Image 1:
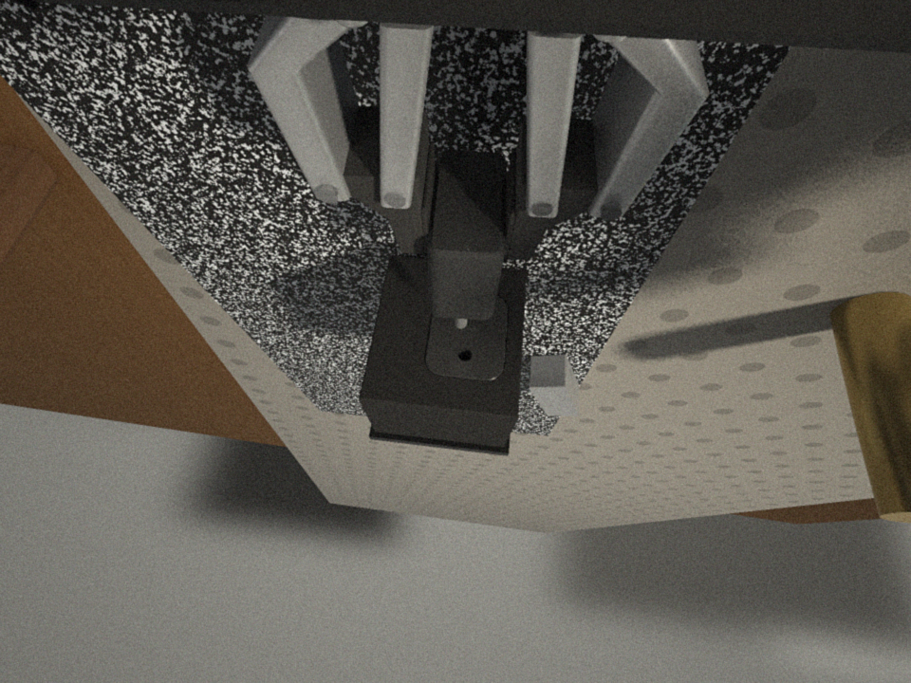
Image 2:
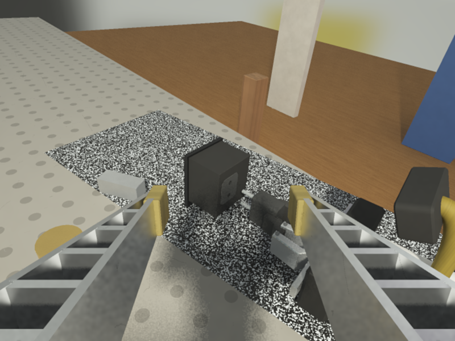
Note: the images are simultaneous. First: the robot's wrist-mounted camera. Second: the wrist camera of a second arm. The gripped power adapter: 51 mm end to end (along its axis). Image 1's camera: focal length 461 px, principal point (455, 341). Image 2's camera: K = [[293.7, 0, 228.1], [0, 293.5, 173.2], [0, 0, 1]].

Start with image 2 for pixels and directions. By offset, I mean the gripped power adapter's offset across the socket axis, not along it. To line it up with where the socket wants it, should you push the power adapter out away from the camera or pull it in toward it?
Pull in
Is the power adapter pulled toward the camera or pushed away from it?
pushed
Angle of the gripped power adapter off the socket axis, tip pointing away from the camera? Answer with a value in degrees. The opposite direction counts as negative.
-1
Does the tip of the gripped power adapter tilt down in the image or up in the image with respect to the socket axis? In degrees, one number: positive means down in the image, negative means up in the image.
-1
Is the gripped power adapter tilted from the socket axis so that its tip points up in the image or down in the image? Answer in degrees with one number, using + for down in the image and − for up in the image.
-1
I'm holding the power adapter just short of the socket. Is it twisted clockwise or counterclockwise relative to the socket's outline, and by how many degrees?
Counterclockwise, 3 degrees.
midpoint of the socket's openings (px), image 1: (467, 332)
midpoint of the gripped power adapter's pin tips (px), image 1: (462, 300)
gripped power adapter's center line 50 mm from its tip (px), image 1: (469, 199)
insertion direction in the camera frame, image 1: [-0.02, 0.43, 0.90]
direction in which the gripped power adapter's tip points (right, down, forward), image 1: [-0.03, 0.46, 0.89]
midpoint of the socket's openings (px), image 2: (229, 188)
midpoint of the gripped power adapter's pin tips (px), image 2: (241, 196)
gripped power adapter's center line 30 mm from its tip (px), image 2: (263, 209)
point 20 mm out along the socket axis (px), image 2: (242, 196)
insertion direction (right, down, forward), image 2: [-0.77, -0.42, 0.48]
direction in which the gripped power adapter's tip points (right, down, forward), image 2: [-0.77, -0.44, 0.46]
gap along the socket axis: 16.4 mm
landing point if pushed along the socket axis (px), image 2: (230, 190)
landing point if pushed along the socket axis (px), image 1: (460, 322)
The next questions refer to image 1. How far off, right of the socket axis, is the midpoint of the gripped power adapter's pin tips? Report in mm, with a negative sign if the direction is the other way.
-3.2
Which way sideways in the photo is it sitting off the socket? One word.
left
